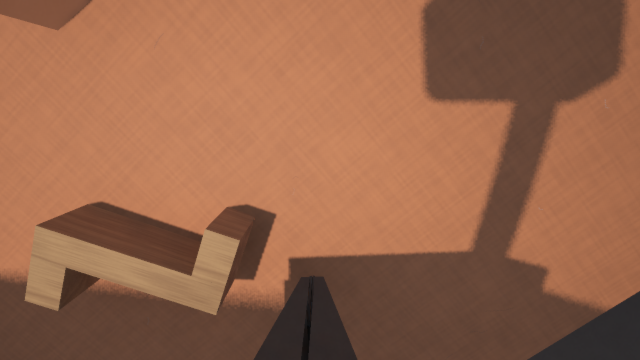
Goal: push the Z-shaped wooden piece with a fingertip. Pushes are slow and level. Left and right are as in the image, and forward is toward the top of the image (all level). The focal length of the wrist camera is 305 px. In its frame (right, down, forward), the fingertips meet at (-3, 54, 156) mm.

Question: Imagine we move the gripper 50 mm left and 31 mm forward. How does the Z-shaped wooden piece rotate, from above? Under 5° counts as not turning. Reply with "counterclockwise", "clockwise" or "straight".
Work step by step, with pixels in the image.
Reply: The push goes from (313, 285) to (210, 228).
In the image, it goes mostly left.
The center of mass is at (147, 255). Projected to the push's height, it's at (155, 249).
The push's line passes above the center of mass.
Pushing left, above the center of mass, turns it counterclockwise.
Answer: counterclockwise

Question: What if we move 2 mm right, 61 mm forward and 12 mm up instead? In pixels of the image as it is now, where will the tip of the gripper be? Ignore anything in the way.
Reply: (314, 175)

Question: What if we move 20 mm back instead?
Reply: (313, 319)
